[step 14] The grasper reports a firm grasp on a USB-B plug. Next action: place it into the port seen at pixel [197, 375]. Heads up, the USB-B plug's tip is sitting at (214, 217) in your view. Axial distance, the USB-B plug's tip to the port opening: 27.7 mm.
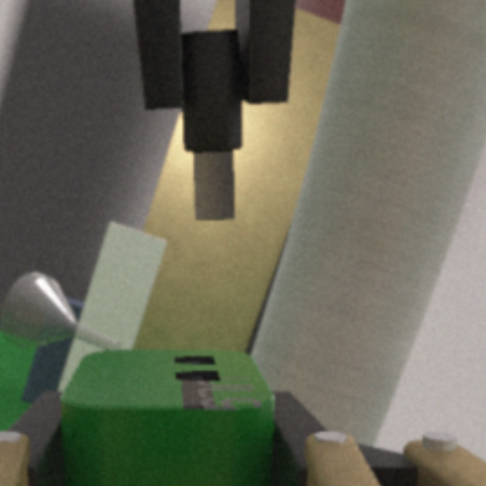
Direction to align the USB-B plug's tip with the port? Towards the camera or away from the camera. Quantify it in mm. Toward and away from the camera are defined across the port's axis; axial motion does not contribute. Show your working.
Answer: Tip at (214, 217), port at (197, 375)
Gap along the axis ≈ 27.7 mm
Pushed straight in, it lands at (212, 362)
Its miss has a component of 13.2 px away from the camera
Scale that way ≈ 1.09 px/mm
Offset = 13.2 / 1.09 = 12.1 mm
Answer: 12.1 mm towards

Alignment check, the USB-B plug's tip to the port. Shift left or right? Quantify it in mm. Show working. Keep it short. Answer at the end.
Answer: Tip at (214, 217), port at (197, 375)
Gap along the axis ≈ 27.7 mm
Pushed straight in, it lands at (212, 362)
Its miss has a component of 15.1 px right
Scale that way ≈ 5.29 px/mm
Offset = 15.1 / 5.29 = 2.9 mm
Answer: 2.9 mm left

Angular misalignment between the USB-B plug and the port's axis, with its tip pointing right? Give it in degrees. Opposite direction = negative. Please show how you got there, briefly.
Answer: Tip at (214, 217)
30 mm back along its center line: (210, 39)
If it were straight, that would be at (217, 42)
The difference has a component of 7.3 px left
At about 5.73 px/mm, that's 7.3 / 5.73 = 1.3 mm
Its back end leans asin(1.3 / 30) = 2° that way, so its tip points right
Answer: 2

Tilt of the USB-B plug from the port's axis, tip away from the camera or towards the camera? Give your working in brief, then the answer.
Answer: Tip at (214, 217)
30 mm back along its center line: (210, 39)
If it were straight, that would be at (217, 42)
The difference has a component of 4.4 px towards the camera
At about 1.18 px/mm, that's 4.4 / 1.18 = 3.7 mm
Its back end leans asin(3.7 / 30) = 7° that way, so its tip points away from the camera
Answer: Away

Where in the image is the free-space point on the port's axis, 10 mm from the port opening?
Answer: (197, 321)

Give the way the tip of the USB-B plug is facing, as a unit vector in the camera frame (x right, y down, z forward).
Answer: [0.05, 0.92, 0.38]

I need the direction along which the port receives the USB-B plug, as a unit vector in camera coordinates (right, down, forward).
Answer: [0.00, 0.97, 0.26]
